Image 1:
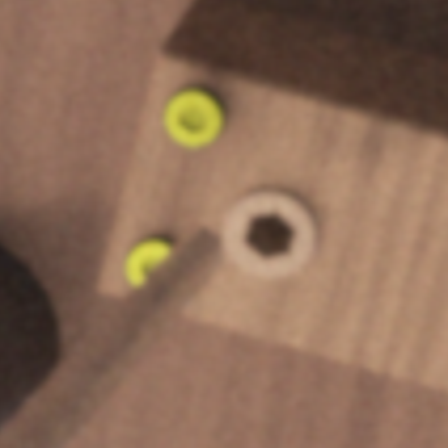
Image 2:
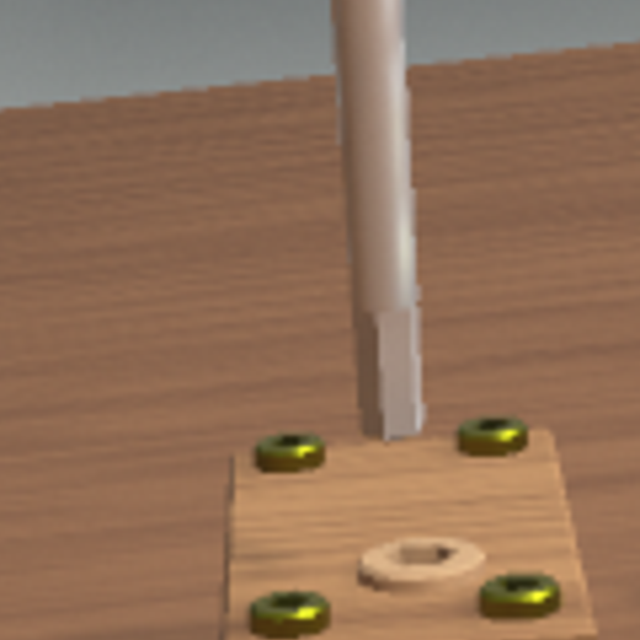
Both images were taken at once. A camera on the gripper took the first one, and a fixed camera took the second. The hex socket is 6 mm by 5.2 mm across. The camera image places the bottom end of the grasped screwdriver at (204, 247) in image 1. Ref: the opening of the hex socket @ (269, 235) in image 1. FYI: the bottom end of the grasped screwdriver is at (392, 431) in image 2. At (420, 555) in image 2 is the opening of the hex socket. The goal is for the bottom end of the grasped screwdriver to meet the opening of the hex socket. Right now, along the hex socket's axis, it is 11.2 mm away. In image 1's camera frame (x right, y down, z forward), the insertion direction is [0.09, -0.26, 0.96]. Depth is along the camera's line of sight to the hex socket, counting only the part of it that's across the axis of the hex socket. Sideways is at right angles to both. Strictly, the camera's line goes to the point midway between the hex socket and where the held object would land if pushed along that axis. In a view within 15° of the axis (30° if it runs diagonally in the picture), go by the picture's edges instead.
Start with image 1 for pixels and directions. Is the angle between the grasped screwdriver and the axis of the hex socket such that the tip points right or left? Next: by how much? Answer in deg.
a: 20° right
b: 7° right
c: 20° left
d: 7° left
b

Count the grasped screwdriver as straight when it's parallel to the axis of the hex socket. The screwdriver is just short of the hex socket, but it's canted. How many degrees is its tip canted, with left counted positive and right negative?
-7°

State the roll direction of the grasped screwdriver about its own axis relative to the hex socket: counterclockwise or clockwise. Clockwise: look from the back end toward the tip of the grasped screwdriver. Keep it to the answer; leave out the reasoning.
Counterclockwise

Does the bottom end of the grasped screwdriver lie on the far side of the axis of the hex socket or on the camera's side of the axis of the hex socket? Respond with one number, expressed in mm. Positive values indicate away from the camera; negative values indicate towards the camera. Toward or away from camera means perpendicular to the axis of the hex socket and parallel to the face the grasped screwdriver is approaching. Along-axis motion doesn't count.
-0.9
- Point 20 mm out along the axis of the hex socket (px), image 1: (234, 313)
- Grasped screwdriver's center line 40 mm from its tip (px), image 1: (63, 406)
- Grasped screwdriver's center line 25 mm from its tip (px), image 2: (371, 93)
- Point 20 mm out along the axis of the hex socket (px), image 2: (408, 293)
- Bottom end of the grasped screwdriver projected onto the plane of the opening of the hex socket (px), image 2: (399, 577)
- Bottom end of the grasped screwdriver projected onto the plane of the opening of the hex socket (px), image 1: (225, 206)

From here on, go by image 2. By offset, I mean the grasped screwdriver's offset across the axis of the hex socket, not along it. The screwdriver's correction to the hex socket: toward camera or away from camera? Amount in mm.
Away from camera, 5.3 mm.

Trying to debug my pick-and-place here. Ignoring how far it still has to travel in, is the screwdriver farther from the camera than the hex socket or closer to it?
Closer
